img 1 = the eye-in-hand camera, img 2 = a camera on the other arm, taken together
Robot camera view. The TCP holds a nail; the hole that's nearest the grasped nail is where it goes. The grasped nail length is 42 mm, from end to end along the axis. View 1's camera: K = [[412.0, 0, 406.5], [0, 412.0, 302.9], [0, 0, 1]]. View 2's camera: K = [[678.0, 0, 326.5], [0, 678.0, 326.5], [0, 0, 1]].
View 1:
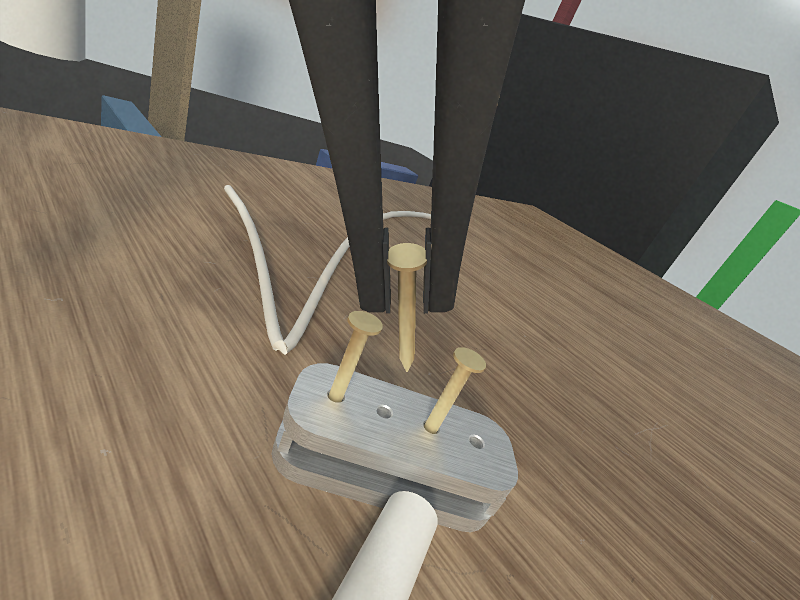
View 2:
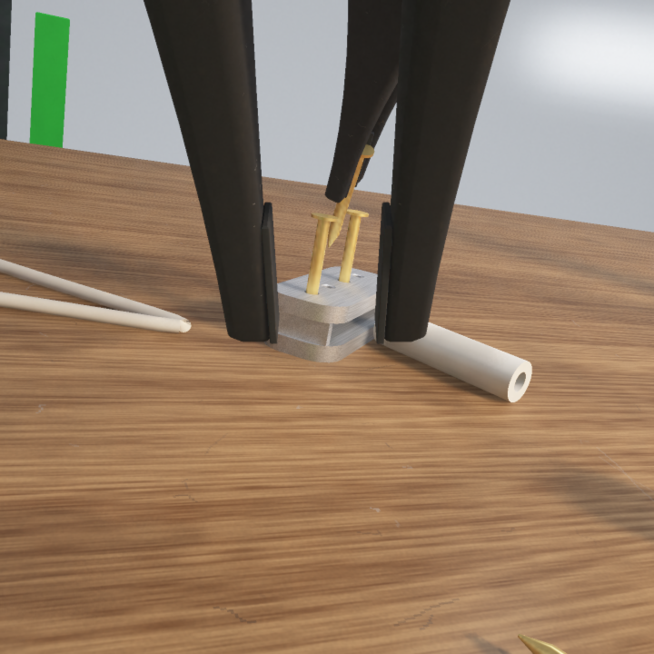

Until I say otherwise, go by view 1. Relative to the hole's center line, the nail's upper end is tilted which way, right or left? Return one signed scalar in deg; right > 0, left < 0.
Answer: -16
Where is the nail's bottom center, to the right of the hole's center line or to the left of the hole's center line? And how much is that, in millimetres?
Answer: right, 0.8 mm
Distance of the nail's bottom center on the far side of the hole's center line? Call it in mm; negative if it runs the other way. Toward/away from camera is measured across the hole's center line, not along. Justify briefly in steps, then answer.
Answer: View 1: bottom at (407, 371), hole at (384, 411)
View 2: bottom at (328, 247), hole at (328, 286)
Let g be the gap along the axis, d the offset away from view 1's camera, and s the offset to the right in view 1
s ≈ 0.8 mm
In view 1 it looks 13.1 mm out along the axis: 0.75 g + 0.66 d = 13.1
In view 2 it looks -2.5 mm across the axis (right is positive): -0.83 d + 0.56 s = -2.5
Solving: g = 14.3 mm, d = 3.6 mm
=> 3.6
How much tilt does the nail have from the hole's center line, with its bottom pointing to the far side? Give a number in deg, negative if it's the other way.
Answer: 20
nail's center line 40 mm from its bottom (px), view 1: (407, 262)
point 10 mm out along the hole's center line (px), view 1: (396, 387)
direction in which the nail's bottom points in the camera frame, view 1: [0.00, 0.73, 0.68]
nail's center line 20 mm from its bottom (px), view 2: (343, 202)
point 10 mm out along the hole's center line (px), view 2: (333, 260)
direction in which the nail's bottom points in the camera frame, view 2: [-0.25, 0.72, 0.65]
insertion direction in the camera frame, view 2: [-0.17, 0.94, 0.28]
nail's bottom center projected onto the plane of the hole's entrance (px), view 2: (322, 283)
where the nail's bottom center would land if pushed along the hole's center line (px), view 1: (390, 405)
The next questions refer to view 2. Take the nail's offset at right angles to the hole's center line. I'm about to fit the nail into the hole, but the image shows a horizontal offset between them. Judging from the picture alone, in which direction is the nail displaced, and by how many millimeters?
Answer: Left, 2.5 mm.
